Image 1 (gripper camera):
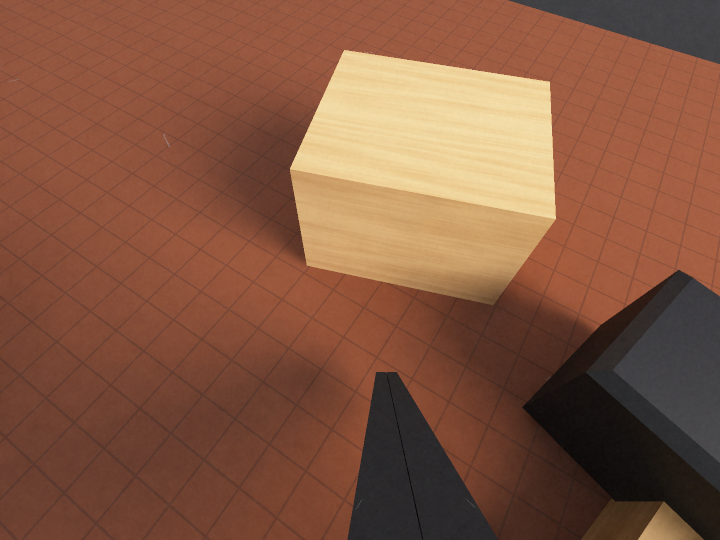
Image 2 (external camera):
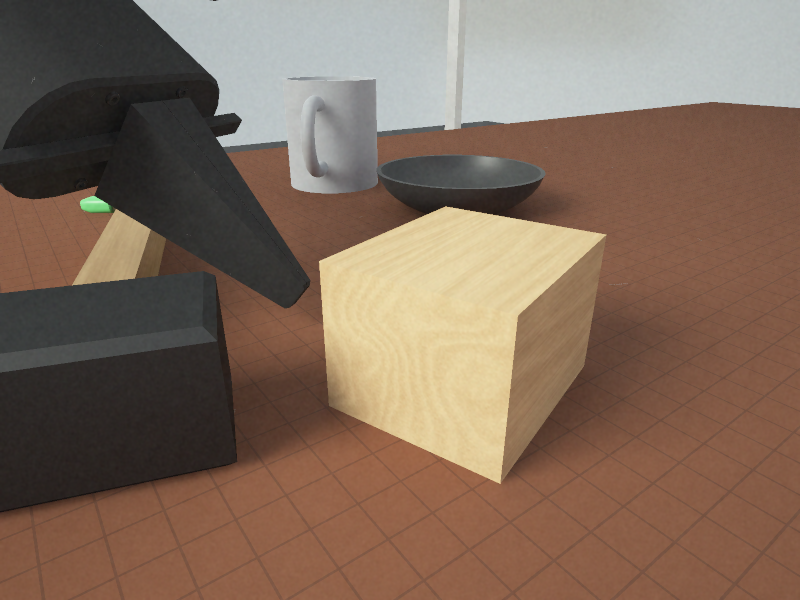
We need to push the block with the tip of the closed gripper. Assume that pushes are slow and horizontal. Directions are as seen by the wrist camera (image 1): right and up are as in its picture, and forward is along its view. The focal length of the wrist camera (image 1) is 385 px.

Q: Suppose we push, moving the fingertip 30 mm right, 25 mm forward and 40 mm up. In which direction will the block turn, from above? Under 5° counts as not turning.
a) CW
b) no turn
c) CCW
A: c

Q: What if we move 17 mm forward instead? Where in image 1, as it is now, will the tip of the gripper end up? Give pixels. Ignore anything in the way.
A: (381, 375)

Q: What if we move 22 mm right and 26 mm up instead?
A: (465, 299)
